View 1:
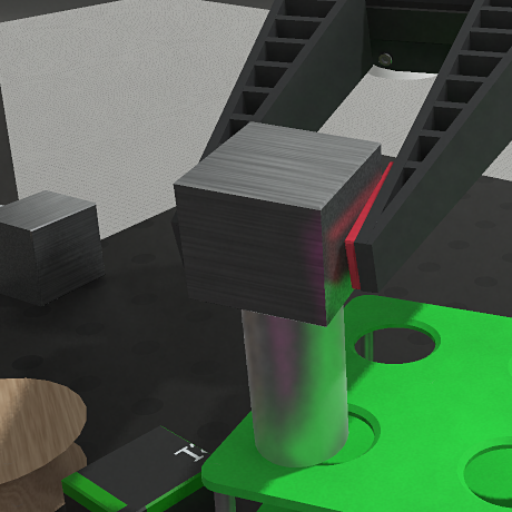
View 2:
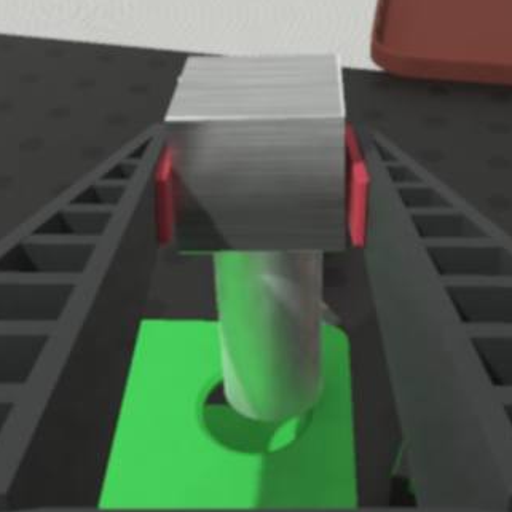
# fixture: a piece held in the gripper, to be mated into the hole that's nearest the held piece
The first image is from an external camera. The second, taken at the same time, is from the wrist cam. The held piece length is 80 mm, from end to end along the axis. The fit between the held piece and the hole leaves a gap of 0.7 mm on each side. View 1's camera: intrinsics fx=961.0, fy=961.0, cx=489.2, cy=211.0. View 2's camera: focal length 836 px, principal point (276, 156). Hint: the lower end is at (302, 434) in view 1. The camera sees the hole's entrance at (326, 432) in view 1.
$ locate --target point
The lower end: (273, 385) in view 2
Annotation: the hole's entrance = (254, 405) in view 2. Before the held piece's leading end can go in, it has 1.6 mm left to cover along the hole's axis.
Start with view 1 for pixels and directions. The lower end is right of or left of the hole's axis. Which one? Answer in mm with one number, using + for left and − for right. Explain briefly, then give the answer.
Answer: Lower end at (302, 434), hole at (326, 432)
Gap along the axis ≈ 1.6 mm
Pushed straight in, it lands at (302, 439)
Its miss has a component of 24.1 px left
Scale that way ≈ 3.86 px/mm
Offset = 24.1 / 3.86 = 6.2 mm
=> +6.2

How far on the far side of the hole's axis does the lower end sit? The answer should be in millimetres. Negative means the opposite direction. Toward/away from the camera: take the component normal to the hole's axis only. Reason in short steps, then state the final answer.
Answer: View 1: lower end at (302, 434), hole at (326, 432)
View 2: lower end at (273, 385), hole at (254, 405)
Let g be the gap along the axis, d the offset away from view 1's camera, and s the offset to the right in view 1
s ≈ -6.2 mm
In view 1 it looks -0.1 mm out along the axis: 0.82 g + 0.57 d + 0.01 s = -0.1
In view 2 it looks 4.6 mm out along the axis: 0.64 g - 0.71 d - 0.29 s = 4.6
Solving: g = 1.7 mm, d = -2.5 mm
=> -2.5

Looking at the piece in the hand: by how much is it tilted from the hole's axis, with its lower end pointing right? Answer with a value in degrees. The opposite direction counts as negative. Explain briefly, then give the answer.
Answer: Lower end at (302, 434)
50 mm back along its center line: (290, 273)
If it were straight, that would be at (294, 261)
The difference has a component of 4.2 px left
At about 4.27 px/mm, that's 4.2 / 4.27 = 1.0 mm
Its back end leans asin(1.0 / 50) = 1° that way, so its lower end points right
=> +1

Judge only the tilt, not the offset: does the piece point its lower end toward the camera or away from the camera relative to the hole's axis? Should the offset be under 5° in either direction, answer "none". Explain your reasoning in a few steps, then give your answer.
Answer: If it were straight, the piece would be seen about 55° from end-on
It's seen about 48° from end-on
Its back end leans 55 - 48 = 7° toward the camera, so its lower end points away from the camera
=> Away
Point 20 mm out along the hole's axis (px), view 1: (324, 367)
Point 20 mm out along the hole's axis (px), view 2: (252, 347)
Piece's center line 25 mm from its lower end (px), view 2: (269, 302)
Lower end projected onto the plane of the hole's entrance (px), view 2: (273, 389)
